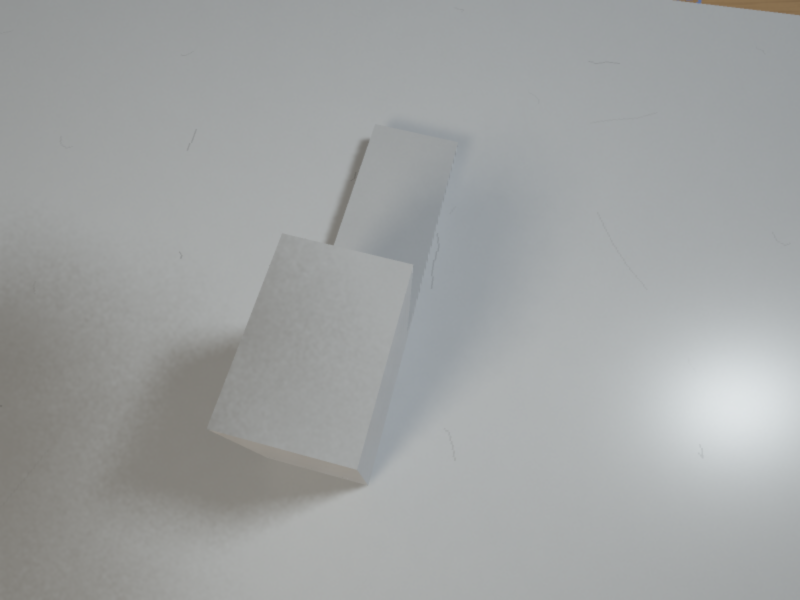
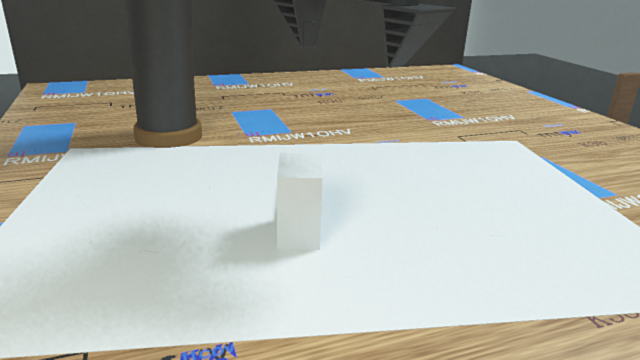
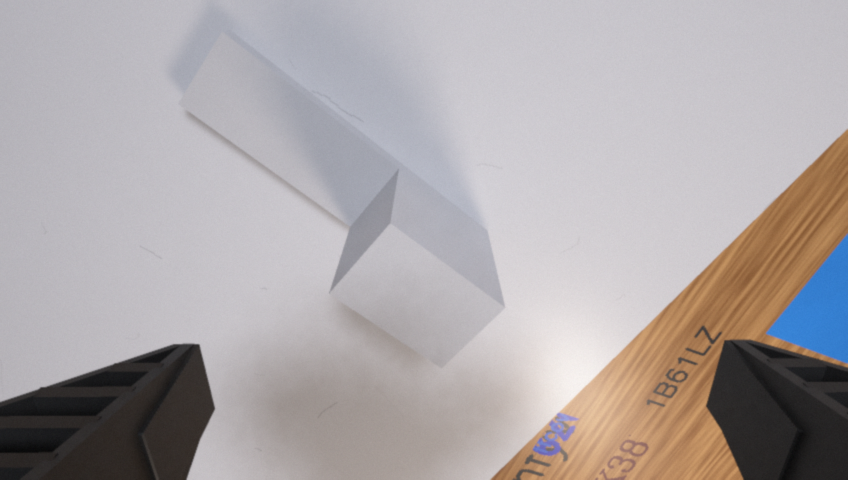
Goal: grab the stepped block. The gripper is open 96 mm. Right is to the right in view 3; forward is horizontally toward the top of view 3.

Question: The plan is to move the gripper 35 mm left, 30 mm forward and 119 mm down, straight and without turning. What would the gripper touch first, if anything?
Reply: Nothing

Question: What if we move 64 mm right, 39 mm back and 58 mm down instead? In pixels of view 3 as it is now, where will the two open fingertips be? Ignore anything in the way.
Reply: (495, 351) and (799, 349)

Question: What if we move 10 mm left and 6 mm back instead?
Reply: (160, 400) and (652, 397)
